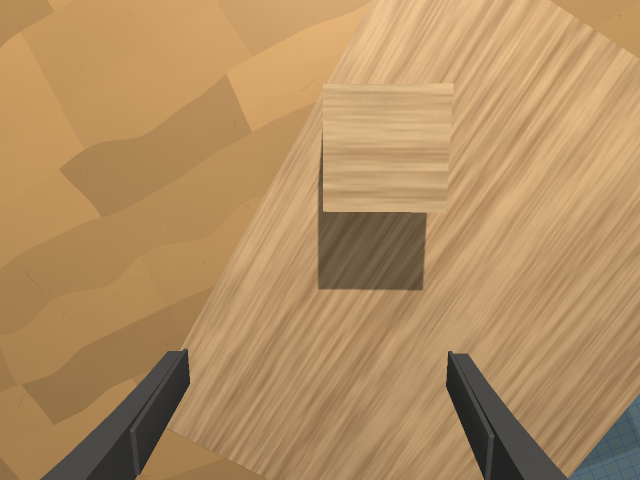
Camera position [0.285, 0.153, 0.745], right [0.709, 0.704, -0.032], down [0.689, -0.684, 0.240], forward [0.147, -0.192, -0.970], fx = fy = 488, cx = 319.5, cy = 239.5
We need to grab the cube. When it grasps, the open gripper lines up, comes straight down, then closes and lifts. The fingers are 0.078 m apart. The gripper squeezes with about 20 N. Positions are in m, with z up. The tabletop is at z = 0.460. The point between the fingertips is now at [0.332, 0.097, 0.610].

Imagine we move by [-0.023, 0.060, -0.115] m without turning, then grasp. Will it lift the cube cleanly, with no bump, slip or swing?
Yes

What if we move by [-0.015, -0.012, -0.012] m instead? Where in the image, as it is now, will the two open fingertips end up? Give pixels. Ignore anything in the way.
[141, 339] and [379, 342]

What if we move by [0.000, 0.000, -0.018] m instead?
[204, 340] and [434, 342]
